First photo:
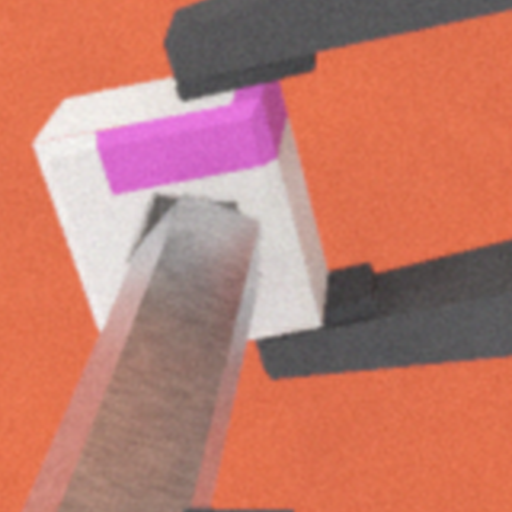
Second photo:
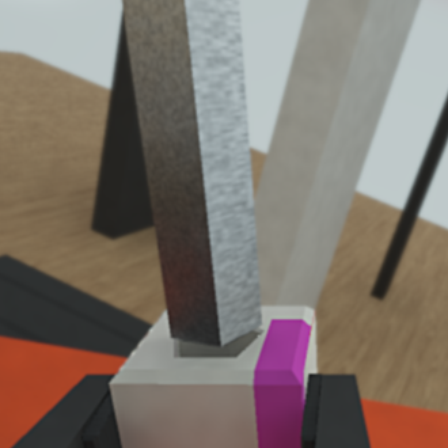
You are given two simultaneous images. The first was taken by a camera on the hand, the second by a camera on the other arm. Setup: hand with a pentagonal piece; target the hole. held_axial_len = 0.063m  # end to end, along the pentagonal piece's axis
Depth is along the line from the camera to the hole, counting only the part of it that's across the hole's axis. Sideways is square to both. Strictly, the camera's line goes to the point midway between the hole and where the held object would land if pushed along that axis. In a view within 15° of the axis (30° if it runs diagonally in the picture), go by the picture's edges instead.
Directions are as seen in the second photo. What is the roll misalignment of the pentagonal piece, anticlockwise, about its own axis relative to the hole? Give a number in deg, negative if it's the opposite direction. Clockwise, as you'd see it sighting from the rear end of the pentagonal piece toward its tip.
-16

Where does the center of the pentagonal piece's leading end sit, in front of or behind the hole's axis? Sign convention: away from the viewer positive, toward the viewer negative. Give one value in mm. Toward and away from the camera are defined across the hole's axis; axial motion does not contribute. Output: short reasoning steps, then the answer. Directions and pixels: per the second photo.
The second photo: tip at [216, 330], hole at [215, 337]
The first photo: tip at [206, 249], hole at [193, 251]
Let g be the gap along the axis, d the offset away from the second photo's camera, and s the offset to the right in the second photo
s ≈ 0.3 mm
In the second photo it looks 1.1 mm out along the axis: 0.89 g + 0.46 d = 1.1
In the first photo it looks 1.2 mm across the axis (right is positive): -0.65 d - 0.76 s = 1.2
Solving: g = 2.4 mm, d = -2.2 mm
Answer: -2.2

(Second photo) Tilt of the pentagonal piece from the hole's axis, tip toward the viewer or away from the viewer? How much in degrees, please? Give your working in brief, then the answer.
If it were straight, the pentagonal piece would be seen about 64° from end-on
It's seen about 64° from end-on
Its rear end leans 64 - 64 = 0°
Answer: 0 degrees
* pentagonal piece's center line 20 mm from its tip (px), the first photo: [177, 339]
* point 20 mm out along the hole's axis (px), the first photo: [163, 339]
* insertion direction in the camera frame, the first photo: [-0.01, -0.46, 0.89]
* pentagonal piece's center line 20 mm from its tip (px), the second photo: [202, 201]
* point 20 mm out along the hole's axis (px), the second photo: [202, 213]
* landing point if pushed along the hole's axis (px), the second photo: [218, 343]
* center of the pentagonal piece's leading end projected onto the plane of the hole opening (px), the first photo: [209, 240]

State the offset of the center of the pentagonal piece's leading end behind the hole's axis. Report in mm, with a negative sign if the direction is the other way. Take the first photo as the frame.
-1.8
